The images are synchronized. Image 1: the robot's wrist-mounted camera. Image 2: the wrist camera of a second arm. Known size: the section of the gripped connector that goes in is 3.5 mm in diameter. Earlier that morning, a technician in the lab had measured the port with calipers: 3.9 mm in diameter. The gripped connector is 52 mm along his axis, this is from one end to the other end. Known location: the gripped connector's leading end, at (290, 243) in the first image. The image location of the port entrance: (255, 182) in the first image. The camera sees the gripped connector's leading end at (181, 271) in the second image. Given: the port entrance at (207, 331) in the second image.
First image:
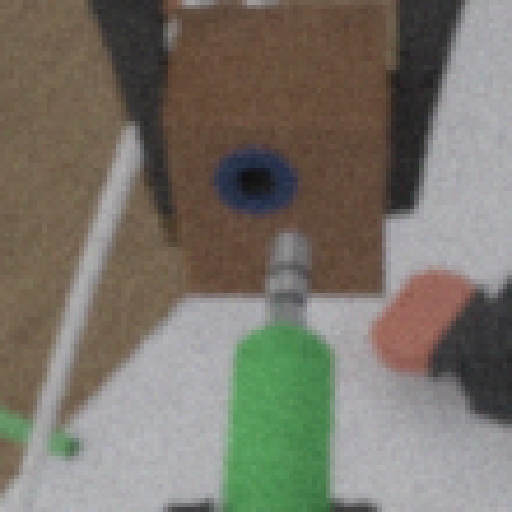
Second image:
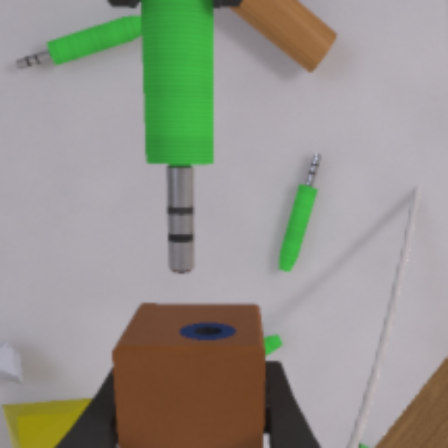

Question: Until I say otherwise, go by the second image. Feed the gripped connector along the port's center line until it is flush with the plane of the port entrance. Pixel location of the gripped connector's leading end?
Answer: (183, 331)

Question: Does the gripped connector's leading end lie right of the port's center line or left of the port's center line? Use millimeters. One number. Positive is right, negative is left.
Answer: -3

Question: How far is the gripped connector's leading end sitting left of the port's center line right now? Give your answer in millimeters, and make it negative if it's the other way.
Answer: +3

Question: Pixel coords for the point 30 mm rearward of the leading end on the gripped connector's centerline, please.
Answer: (177, 21)

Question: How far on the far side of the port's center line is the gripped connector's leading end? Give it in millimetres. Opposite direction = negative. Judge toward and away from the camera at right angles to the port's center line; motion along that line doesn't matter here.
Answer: 0

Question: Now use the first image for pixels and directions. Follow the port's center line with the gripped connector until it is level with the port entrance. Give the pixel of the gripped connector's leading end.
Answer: (292, 179)

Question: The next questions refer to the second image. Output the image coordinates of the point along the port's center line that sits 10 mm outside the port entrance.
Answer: (206, 260)
